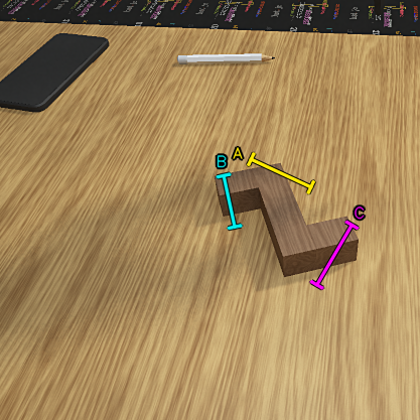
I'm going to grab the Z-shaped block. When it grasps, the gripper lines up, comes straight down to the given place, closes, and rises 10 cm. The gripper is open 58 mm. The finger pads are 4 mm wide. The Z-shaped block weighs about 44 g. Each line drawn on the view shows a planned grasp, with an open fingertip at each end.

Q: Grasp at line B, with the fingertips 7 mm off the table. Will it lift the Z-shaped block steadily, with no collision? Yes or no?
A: Yes
